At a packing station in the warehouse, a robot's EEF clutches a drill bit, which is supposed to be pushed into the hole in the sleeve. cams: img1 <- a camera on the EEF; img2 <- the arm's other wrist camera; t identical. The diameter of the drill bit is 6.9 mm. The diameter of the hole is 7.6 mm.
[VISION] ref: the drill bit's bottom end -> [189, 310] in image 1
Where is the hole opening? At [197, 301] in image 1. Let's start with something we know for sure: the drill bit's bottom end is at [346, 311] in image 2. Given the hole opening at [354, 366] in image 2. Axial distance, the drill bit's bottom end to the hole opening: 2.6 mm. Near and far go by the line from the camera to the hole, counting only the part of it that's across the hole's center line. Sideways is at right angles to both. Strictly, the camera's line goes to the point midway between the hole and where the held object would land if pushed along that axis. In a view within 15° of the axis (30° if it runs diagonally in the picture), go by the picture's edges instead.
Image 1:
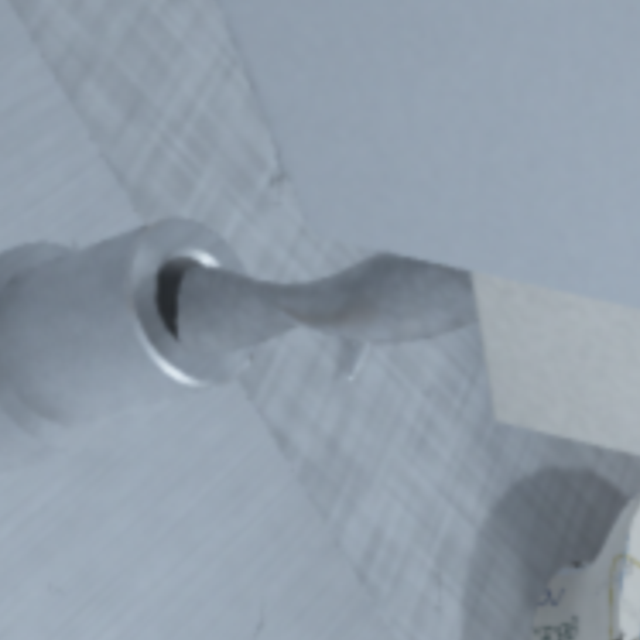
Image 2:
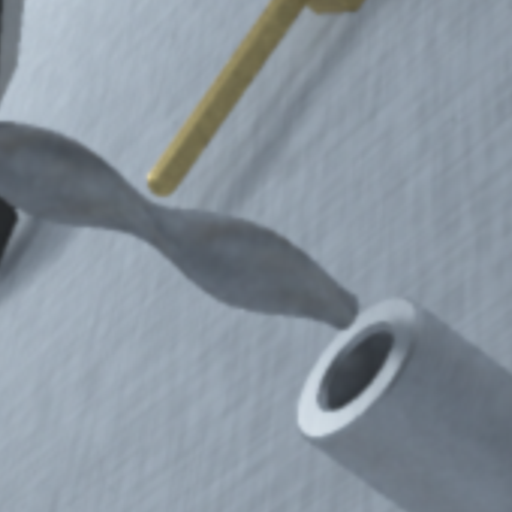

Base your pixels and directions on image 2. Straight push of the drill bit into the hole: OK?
No. Tilt the drill bit's back end 11.7° up in the image and 7.1° toward the camera, pivoting on its leading end. Move the drill bit 3 mm down in the image and 2 mm toward the camera. Then slide it straight in.
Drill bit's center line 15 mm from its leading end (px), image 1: [352, 299]
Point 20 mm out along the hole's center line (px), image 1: [377, 242]
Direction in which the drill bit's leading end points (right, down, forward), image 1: [-0.91, 0.00, 0.41]
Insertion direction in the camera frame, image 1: [-0.81, 0.14, 0.57]
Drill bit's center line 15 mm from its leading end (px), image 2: [176, 234]
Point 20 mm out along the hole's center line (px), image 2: [160, 223]
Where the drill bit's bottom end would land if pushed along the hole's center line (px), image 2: [370, 330]
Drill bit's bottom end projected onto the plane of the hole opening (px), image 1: [167, 318]
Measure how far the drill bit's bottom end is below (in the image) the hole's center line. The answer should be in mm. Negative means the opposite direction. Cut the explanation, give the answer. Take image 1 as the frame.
1
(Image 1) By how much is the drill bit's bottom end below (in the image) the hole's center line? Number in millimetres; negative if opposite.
1
